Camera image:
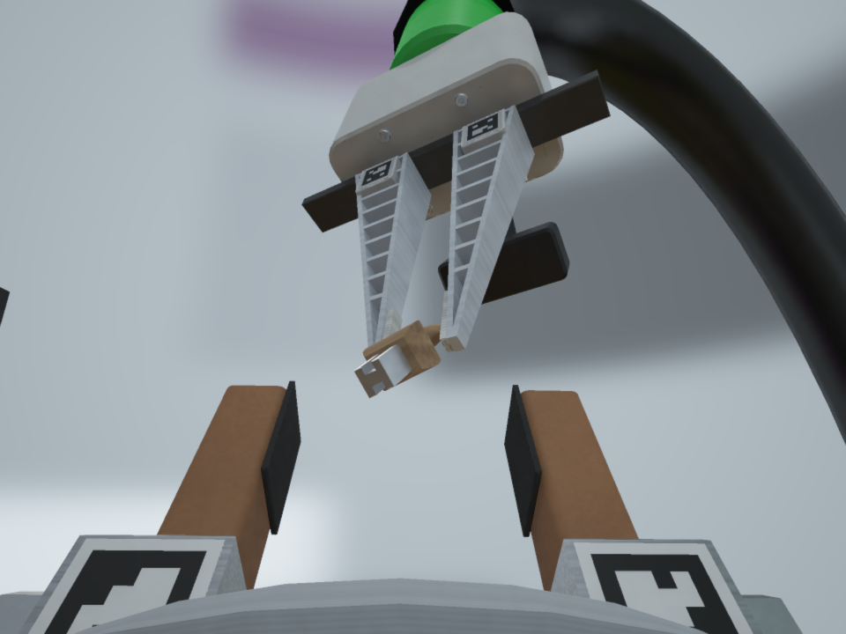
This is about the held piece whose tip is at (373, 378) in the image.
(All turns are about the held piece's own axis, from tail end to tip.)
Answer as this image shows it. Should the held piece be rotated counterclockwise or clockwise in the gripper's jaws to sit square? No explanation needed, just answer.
Clockwise
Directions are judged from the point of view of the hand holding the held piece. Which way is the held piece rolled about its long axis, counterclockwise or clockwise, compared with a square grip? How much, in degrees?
Clockwise, 11°
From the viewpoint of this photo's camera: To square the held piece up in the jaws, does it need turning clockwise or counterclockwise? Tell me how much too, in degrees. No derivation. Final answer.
Clockwise, 11°
